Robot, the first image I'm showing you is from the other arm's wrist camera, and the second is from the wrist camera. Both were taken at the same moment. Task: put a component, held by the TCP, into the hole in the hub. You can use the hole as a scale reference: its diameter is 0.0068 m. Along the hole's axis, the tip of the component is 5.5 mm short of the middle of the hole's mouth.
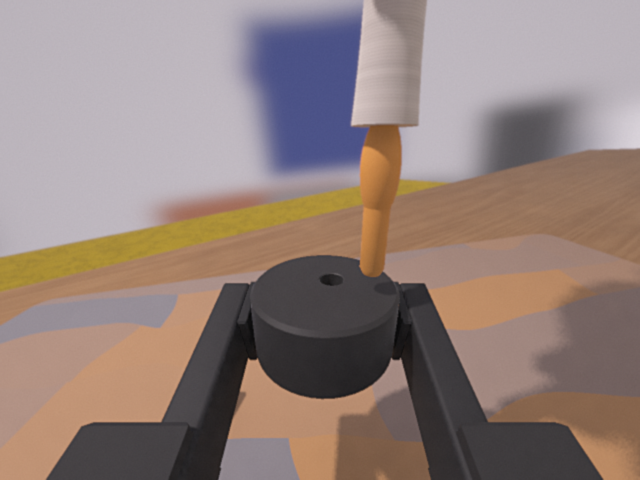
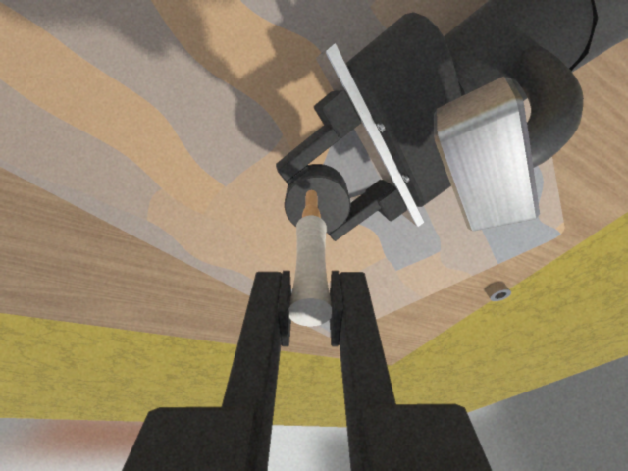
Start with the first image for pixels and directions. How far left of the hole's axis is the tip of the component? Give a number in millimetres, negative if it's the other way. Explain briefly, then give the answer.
Tip at (371, 272), hole at (331, 279)
Gap along the axis ≈ 5.5 mm
Pushed straight in, it lands at (369, 291)
Its miss has a component of 38.8 px right
Scale that way ≈ 3.71 px/mm
Offset = 38.8 / 3.71 = 10.5 mm
Final answer: -10.5

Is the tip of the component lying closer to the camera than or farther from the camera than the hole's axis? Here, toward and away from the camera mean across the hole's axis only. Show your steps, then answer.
The first image: tip at (371, 272), hole at (331, 279)
The second image: tip at (311, 193), hole at (312, 207)
Let g be the gap along the axis, d the offset away from the first image's camera, and s the offset to the right in the first image
s ≈ 10.5 mm
In the first image it looks 1.8 mm out along the axis: 0.87 g + 0.49 d - 0.04 s = 1.8
In the second image it looks -0.4 mm across the axis (right is positive): -0.88 d - 0.47 s = -0.4
Solving: g = 5.5 mm, d = -5.2 mm
Final answer: Closer
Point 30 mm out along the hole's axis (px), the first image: (333, 168)
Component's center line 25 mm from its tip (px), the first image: (380, 169)
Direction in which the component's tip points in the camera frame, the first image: [-0.01, 0.93, 0.37]
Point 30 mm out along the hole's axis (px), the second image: (312, 237)
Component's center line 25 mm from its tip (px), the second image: (311, 218)
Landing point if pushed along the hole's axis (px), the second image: (311, 189)

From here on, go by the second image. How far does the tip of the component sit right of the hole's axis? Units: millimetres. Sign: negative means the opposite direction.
-0.5
